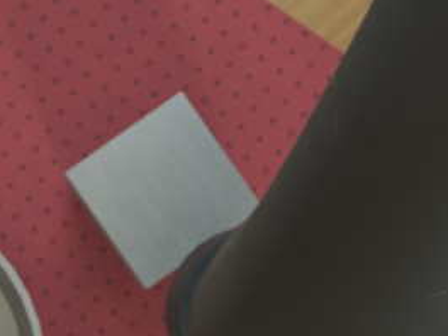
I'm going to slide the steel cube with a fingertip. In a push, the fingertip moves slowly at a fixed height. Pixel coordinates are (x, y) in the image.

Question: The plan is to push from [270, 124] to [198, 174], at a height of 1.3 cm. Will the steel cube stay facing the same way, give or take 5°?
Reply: Yes.
